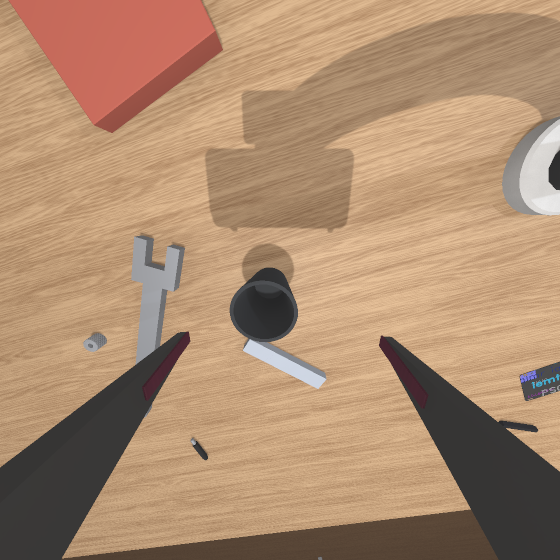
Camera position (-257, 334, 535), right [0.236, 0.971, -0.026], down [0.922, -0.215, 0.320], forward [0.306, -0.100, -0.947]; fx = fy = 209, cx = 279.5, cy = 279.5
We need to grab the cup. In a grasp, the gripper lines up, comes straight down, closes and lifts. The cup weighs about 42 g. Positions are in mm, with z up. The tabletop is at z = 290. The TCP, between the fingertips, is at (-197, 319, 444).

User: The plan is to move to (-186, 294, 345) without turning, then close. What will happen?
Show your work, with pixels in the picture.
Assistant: Open fingertips: (214, 292) and (311, 293)
Their height above the table: 55 mm
Way in: clear.
The fingers overlap it by 22 mm from their tips.
Width at the pads: 58 mm
Once gripped, the pads press on it about 5° from head-on.
Weight: about 42 g
Center of mass: (267, 295), 11 mm horizontally from the middle of where it's gripped
The pads can hold that.
Answer: It's held firmly, and lifts cleanly.
